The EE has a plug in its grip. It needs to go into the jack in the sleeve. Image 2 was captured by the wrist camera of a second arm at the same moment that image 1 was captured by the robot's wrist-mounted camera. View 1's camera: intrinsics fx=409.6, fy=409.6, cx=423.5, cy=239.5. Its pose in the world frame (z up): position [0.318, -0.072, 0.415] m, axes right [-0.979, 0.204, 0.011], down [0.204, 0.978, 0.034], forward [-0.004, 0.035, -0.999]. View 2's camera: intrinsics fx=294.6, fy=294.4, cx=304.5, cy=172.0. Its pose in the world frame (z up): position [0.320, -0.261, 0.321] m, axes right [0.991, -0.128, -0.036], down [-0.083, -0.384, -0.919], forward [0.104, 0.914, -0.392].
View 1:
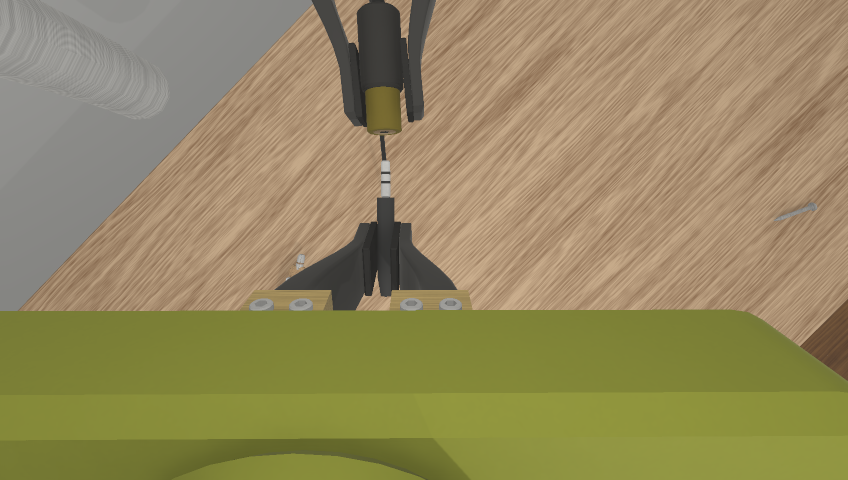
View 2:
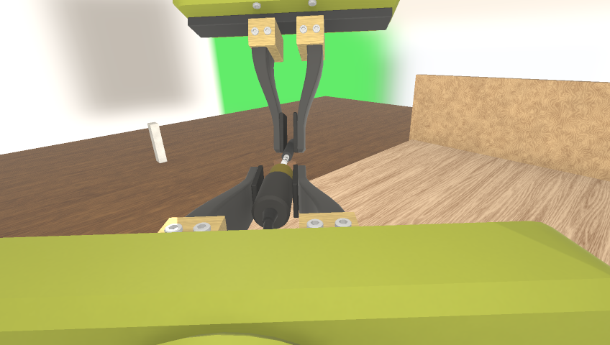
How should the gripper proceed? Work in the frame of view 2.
Tilt the plug's back end 3° to the left, pivoting on its tip. Shift the plug 0.001 m to the right and 0.002 m further from the camera. Then guide it straight in.
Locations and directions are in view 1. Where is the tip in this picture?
[385, 160]
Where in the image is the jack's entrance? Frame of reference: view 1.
[384, 132]
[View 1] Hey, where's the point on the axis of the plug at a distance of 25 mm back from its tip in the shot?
[385, 226]
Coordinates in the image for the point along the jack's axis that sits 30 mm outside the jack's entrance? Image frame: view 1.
[388, 210]
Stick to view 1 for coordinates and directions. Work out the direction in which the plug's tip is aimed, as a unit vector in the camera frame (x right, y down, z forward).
[0.00, -1.00, -0.06]
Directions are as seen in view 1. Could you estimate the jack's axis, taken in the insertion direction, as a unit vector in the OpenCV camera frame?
[-0.05, -1.00, -0.06]
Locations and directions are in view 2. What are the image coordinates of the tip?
[283, 164]
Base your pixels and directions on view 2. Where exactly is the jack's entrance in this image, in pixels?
[281, 174]
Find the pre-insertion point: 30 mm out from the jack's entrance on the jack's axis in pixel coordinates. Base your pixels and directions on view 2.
[286, 157]
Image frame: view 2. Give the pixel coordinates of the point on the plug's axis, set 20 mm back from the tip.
[287, 154]
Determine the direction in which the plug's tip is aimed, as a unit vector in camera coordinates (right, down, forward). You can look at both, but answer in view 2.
[-0.08, 0.36, -0.93]
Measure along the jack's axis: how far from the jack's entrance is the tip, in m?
0.011 m
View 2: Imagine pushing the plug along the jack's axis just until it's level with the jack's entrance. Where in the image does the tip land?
[281, 171]
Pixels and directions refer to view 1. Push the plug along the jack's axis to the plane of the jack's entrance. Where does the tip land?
[384, 131]
